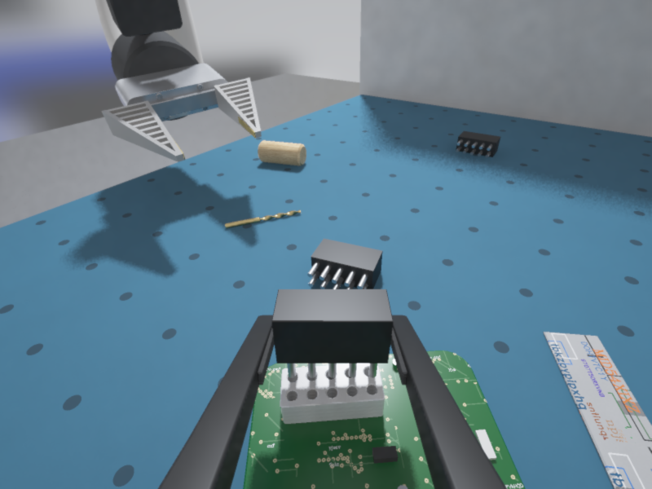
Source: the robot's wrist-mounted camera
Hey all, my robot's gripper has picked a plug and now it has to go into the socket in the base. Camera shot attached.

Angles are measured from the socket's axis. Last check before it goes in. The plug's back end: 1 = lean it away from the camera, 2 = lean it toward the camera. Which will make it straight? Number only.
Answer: 2
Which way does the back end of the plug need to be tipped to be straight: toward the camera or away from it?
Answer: The back end needs to be tipped toward the camera.
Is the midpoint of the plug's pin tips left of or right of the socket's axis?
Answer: Right
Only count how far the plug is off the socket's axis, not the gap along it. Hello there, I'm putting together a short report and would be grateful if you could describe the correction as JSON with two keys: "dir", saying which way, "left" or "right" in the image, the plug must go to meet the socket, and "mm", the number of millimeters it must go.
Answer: {"dir": "left", "mm": 0.7}
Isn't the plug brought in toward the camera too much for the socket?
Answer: No
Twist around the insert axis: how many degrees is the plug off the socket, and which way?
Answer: 4°, clockwise
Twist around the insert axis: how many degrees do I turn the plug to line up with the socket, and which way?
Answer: 4°, counterclockwise
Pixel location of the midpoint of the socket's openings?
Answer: (331, 383)
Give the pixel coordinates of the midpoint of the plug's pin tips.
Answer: (332, 366)
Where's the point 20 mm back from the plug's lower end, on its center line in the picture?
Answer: (332, 330)
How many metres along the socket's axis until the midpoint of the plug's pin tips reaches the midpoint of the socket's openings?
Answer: 0.0061 m
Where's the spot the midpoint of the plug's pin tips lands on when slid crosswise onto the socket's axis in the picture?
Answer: (331, 374)
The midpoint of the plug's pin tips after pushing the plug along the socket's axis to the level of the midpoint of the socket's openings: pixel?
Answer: (332, 374)
